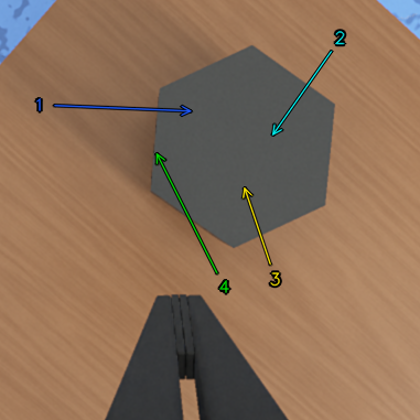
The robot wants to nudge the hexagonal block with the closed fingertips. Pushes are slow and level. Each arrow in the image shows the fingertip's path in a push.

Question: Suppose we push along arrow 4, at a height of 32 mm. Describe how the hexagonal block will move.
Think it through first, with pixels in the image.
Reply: The push goes from (217, 273) to (156, 154).
In the image, it goes mostly up.
The center of mass is at (234, 151). Projected to the push's height, it's at (239, 149).
The push's line passes left of the center of mass.
Pushing up, left of the center of mass, turns it clockwise.
Answer: It slides, and turns clockwise by about 20° (seen from above).
